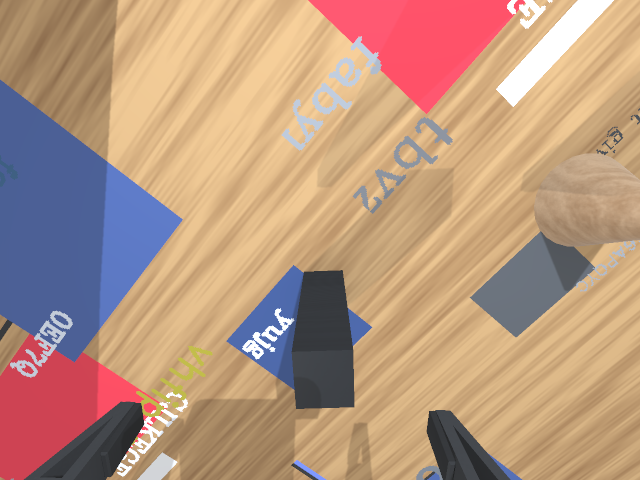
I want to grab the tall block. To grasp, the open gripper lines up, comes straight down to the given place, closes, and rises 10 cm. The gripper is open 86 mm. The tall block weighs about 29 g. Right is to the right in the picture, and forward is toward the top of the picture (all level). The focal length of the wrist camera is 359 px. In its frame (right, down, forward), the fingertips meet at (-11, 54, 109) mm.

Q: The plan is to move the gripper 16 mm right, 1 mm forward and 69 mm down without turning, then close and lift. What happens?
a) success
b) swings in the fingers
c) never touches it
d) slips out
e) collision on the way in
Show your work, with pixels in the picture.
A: Open fingertips: (243, 307) and (420, 311)
Their height above the table: 16 mm
Way in: clear.
The fingers overlap it by 56 mm from their tips.
Width at the pads: 20 mm
Once gripped, the pads press on it head-on.
Weight: about 29 g
Center of mass: (324, 325), 3 mm horizontally from the middle of where it's gripped
The pads can hold that.
Answer: a

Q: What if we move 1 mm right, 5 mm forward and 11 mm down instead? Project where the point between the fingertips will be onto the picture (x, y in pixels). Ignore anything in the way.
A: (291, 378)

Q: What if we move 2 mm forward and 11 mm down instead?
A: (288, 387)

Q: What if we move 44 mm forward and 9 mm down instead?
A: (283, 271)

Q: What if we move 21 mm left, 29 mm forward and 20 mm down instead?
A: (225, 301)

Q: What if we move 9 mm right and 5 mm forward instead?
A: (314, 404)

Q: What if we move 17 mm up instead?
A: (278, 464)

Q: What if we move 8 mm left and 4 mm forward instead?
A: (258, 405)
